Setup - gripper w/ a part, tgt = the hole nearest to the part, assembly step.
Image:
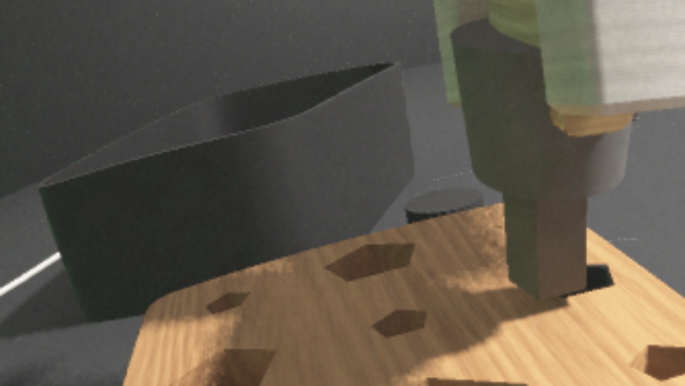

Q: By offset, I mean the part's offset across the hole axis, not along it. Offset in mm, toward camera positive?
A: 8 mm

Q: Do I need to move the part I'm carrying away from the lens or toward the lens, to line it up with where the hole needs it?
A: I need to move it away from the lens.

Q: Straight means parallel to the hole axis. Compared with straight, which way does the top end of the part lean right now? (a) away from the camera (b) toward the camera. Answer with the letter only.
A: b

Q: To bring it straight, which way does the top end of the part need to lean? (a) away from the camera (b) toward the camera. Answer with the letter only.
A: a

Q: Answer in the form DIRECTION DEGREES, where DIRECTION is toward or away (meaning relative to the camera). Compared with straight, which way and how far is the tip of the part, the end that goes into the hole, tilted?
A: away 7

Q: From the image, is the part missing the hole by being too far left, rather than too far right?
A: Yes

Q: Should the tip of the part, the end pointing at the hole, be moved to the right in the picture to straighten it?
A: Yes
